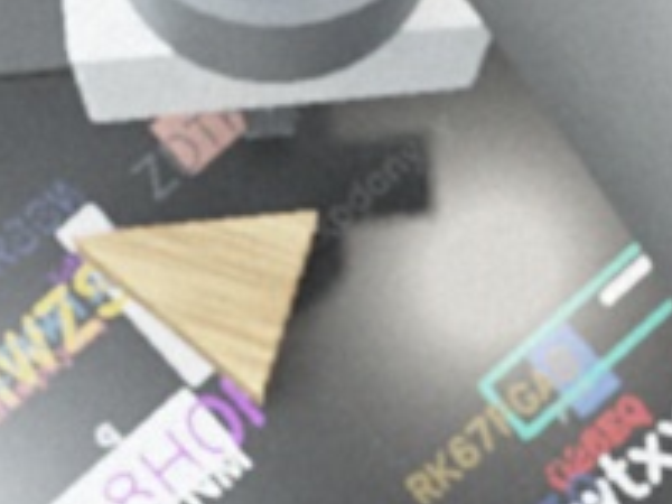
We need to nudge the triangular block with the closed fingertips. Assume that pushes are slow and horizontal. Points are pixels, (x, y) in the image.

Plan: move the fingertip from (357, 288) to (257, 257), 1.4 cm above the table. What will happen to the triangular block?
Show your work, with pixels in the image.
In the image, it goes mostly left.
The center of mass is at (215, 290).
The push's line passes above the center of mass.
Pushing left, above the center of mass, turns it counterclockwise.
Answer: It slides, and turns counterclockwise by about 25° (seen from above).
